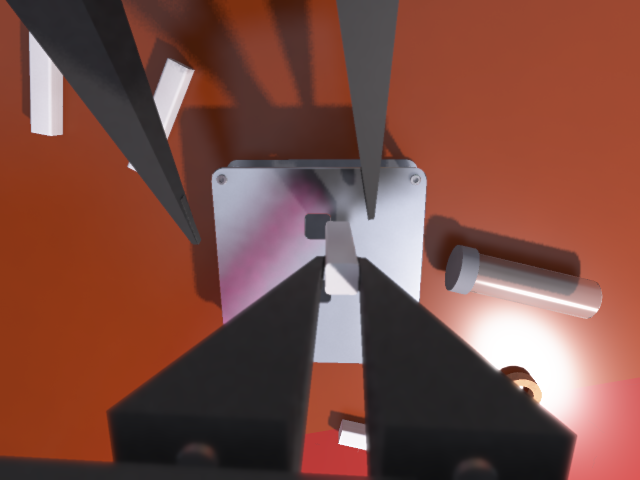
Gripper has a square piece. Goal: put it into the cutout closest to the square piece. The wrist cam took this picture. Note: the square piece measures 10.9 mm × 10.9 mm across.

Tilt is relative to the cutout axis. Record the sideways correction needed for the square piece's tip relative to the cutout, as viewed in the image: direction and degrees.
Right, 2°

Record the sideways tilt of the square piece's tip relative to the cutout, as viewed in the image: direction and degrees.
Left, 2°

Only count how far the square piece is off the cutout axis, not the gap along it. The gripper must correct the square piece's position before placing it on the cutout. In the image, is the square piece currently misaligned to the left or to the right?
To the right

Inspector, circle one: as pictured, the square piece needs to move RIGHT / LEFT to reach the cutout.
Left
